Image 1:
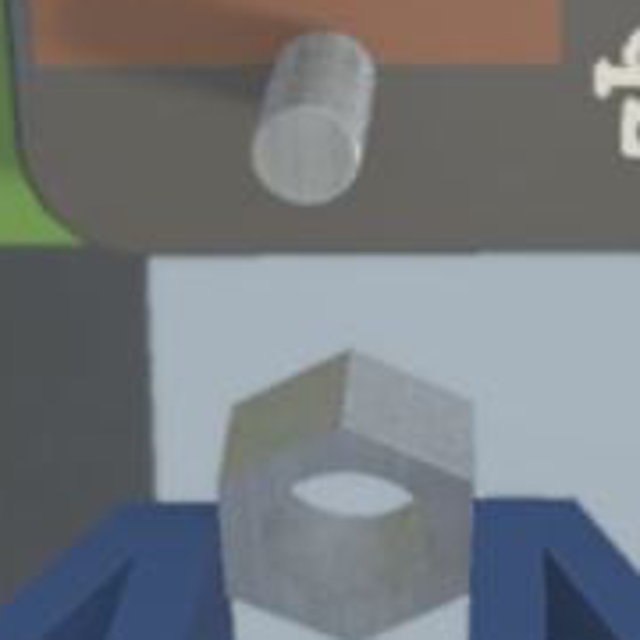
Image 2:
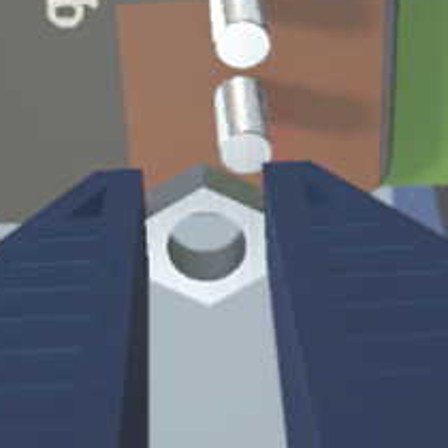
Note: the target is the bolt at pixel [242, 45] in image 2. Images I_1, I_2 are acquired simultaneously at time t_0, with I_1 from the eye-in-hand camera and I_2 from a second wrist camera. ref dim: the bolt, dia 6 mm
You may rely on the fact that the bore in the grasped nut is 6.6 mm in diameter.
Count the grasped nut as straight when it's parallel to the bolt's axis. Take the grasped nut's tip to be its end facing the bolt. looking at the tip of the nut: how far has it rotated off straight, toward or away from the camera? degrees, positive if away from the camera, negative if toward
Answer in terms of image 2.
+9°
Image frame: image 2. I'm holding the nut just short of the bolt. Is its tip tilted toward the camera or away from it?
Away from the camera.
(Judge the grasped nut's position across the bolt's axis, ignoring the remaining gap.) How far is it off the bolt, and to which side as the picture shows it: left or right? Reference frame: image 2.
5.0 mm to the left
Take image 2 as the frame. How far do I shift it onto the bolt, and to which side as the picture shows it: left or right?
5.0 mm to the right
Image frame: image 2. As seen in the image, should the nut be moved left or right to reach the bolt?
Right
